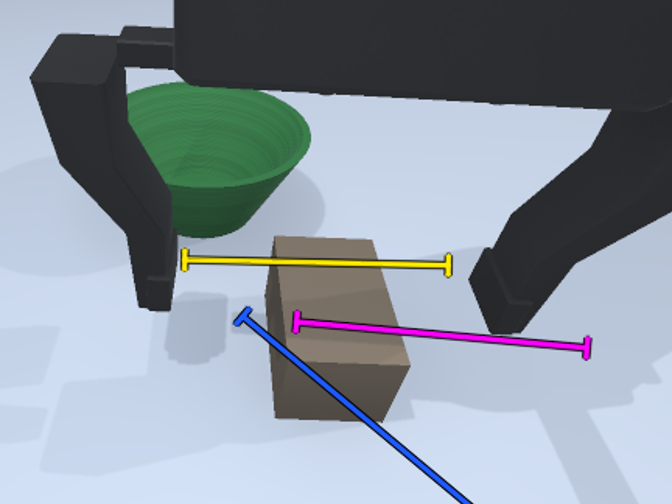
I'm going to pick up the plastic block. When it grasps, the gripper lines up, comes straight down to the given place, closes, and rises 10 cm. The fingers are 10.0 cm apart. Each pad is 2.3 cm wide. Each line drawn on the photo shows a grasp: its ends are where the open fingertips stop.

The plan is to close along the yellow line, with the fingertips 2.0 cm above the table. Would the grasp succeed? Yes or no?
Yes
